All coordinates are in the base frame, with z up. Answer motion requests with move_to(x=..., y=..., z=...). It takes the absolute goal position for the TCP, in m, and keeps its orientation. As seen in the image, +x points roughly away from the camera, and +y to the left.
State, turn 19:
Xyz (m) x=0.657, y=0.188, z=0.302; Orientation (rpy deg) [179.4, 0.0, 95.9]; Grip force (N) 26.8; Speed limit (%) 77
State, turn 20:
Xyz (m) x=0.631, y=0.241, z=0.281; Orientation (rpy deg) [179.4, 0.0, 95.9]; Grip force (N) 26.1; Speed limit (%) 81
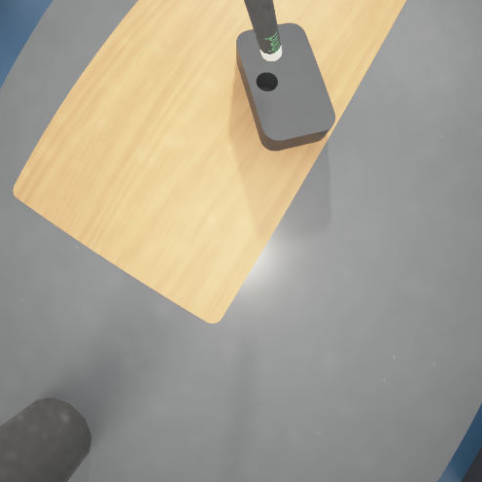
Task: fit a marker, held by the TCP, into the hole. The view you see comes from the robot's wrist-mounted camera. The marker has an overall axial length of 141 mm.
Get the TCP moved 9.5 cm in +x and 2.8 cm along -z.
move_to(x=0.726, y=0.241, z=0.253)

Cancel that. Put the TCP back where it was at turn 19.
move_to(x=0.657, y=0.188, z=0.302)
